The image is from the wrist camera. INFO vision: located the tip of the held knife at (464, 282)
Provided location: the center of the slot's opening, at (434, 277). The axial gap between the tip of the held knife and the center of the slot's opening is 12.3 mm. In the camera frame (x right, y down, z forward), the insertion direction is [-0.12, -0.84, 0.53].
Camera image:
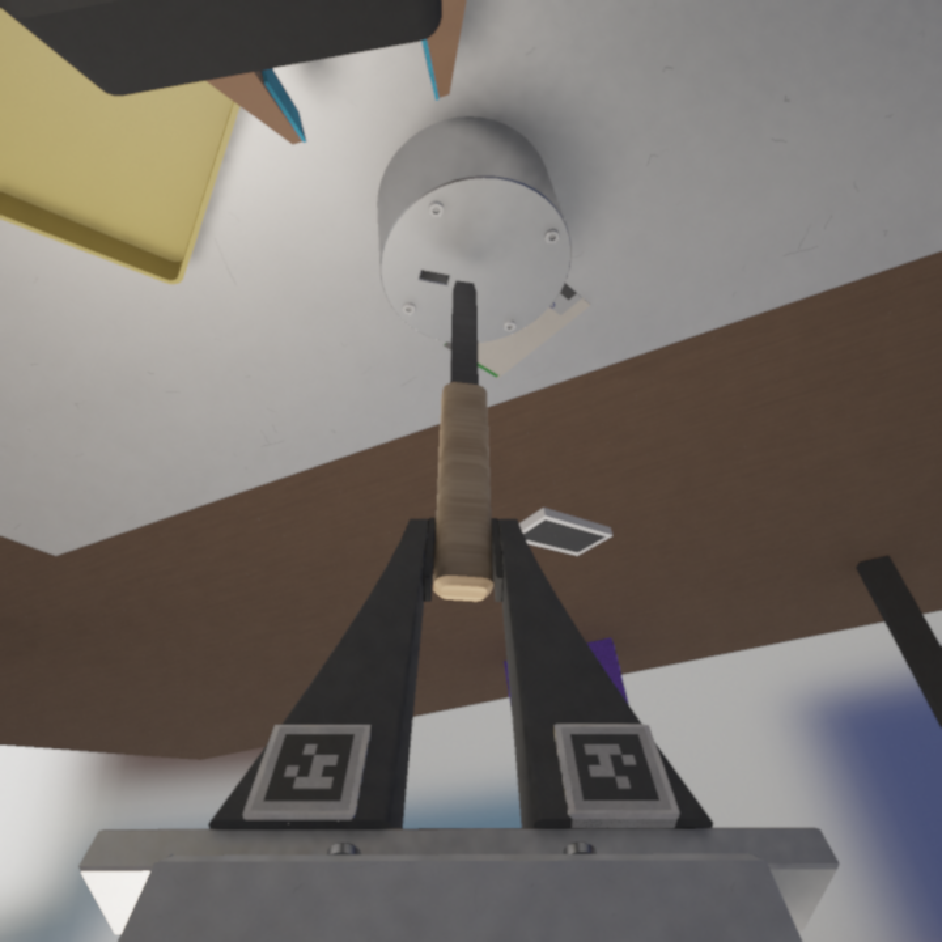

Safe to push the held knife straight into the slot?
Not yet. Swing the held knife's tail end 6 degrees right and 6 degrees to the far side, pivoting on its tip. Twist it 8 degrees clockwise, as seen from its tail end. Move the held knife 13.9 mm left and 4.1 mm to the far side. Then slide it straight in.

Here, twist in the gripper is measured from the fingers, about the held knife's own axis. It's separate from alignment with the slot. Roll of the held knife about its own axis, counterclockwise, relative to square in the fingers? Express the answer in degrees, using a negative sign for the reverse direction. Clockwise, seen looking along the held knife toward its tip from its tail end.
-8

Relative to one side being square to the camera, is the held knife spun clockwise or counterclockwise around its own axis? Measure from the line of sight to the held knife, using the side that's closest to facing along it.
clockwise
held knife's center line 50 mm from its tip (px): (464, 351)
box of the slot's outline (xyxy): [419, 270, 450, 284]
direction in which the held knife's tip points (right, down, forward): [0.00, -0.79, 0.61]
